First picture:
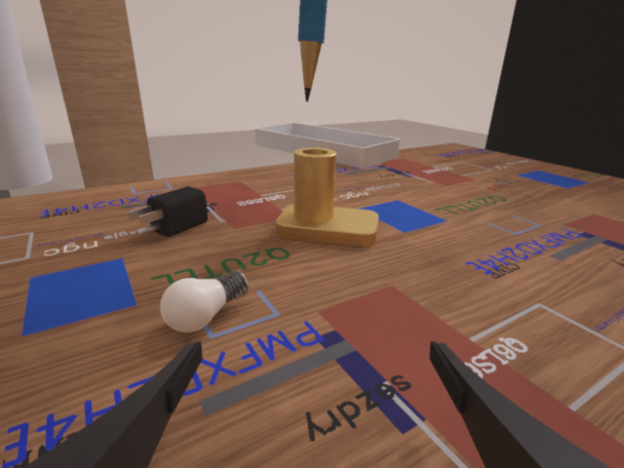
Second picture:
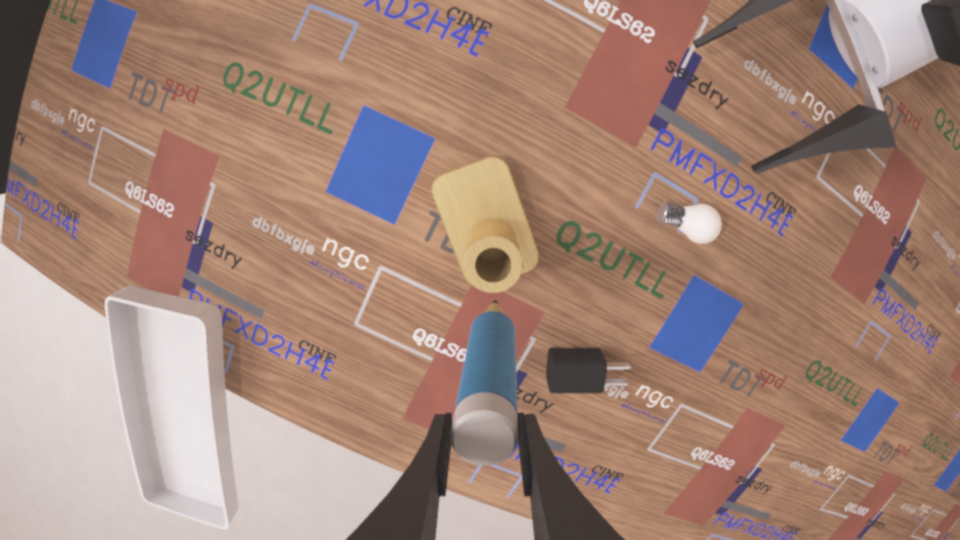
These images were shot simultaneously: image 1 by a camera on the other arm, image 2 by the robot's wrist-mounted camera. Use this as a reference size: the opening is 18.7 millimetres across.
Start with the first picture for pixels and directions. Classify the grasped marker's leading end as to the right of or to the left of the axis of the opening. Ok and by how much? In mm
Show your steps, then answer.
Leading end at (306, 102), opening at (315, 151)
Gap along the axis ≈ 33.4 mm
Pushed straight in, it lands at (306, 150)
Its miss has a component of 8.8 px to the left
Scale that way ≈ 1.39 px/mm
Offset = 8.8 / 1.39 = 6.3 mm
=> left, 6.3 mm
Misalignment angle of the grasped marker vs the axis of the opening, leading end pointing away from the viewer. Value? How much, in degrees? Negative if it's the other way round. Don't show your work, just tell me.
-1
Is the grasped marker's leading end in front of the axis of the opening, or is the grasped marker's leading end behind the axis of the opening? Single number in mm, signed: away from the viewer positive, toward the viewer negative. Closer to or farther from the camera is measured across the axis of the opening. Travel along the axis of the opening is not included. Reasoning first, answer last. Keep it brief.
The first picture: leading end at (306, 102), opening at (315, 151)
The second picture: leading end at (495, 301), opening at (493, 265)
Let g be the gap along the axis, d the offset away from the first picture's camera, and s the offset to the right in the first picture
s ≈ -6.3 mm
In the first picture it looks 33.4 mm out along the axis: 0.98 g + 0.21 d = 33.4
In the second picture it looks -0.1 mm across the axis (right is positive): -0.88 d - 0.47 s = -0.1
Solving: g = 33.3 mm, d = 3.5 mm
=> 3.5
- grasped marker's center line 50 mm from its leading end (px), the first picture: (312, 18)
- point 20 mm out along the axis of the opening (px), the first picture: (315, 123)
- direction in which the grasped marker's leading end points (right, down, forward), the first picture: [-0.07, 0.92, 0.39]
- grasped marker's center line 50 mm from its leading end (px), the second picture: (491, 345)
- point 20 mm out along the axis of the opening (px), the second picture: (494, 277)
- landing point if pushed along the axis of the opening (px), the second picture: (493, 278)
